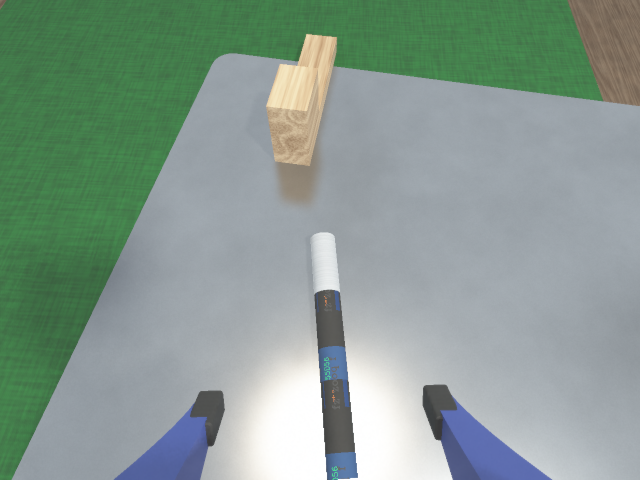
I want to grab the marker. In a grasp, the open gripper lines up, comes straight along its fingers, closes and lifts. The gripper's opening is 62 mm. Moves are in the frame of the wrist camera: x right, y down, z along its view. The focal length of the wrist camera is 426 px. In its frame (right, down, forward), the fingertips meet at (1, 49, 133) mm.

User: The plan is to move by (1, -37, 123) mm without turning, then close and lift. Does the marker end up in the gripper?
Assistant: No.

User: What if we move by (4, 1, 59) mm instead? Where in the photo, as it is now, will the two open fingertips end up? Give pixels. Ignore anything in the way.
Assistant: (261, 352) and (398, 348)

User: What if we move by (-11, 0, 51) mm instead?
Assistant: (225, 356) and (368, 352)
